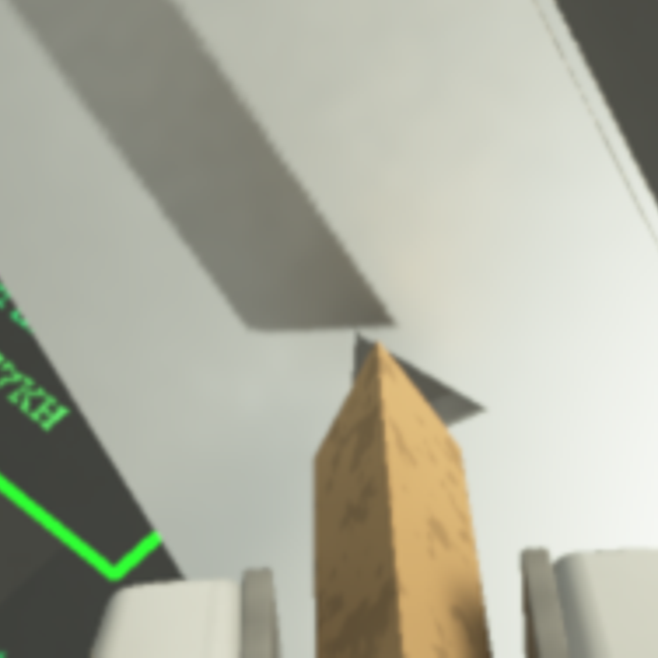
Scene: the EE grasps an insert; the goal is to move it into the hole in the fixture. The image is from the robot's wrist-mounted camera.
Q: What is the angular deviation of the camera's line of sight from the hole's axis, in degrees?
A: 35
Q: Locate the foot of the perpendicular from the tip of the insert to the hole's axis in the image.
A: (396,440)
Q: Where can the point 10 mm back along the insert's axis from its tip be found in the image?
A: (393,539)
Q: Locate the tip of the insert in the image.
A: (383,411)
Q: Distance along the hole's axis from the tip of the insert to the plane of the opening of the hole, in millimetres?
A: 3 mm
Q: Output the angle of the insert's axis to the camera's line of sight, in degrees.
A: 34
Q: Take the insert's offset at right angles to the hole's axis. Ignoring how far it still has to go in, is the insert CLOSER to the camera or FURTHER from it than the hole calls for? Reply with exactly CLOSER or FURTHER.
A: CLOSER
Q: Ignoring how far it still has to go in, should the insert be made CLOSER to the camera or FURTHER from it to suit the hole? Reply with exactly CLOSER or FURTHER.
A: FURTHER
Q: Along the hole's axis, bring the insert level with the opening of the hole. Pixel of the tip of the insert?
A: (381,376)
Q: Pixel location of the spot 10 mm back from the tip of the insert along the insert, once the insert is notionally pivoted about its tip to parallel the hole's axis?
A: (389,541)
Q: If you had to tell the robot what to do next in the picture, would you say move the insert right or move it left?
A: I'd say move it right.
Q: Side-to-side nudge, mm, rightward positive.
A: 1 mm
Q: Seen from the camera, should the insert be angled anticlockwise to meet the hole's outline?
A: Yes
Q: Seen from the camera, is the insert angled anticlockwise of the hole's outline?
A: No
